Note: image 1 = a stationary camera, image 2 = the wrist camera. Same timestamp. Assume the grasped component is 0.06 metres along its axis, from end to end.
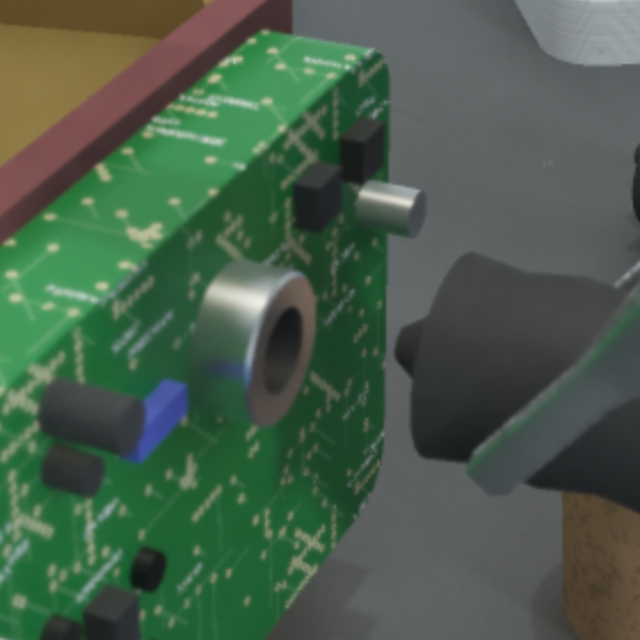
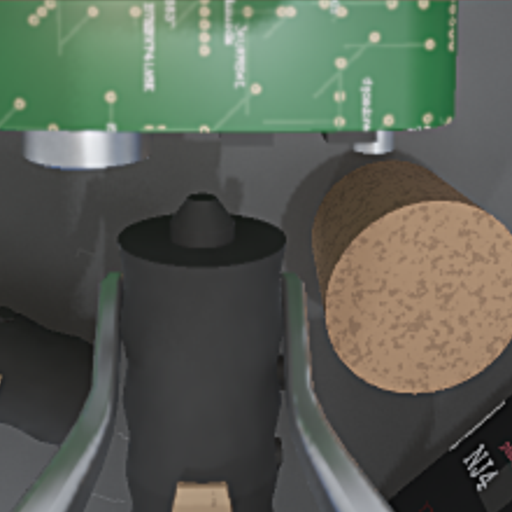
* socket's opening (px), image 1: (283, 351)
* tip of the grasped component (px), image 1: (401, 343)
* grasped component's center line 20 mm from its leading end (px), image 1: (587, 388)
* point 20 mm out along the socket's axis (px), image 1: (472, 398)
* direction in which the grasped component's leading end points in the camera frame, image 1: [-0.85, -0.20, 0.49]
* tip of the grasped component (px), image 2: (202, 197)
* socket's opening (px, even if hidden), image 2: (87, 154)
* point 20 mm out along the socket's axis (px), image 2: (92, 304)
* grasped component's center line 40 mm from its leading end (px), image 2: (202, 458)
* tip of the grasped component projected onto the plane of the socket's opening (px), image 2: (202, 145)
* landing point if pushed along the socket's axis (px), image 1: (341, 329)
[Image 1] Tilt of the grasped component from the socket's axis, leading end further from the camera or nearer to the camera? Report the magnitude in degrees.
0.0 degrees
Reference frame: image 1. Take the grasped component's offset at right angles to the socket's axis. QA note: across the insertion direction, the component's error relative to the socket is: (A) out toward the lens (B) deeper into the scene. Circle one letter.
B
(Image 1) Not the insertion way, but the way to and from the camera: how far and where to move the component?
14.5 mm closer to the camera
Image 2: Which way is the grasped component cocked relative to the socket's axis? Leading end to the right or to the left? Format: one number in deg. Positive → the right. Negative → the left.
0.0
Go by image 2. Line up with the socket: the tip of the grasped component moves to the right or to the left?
left
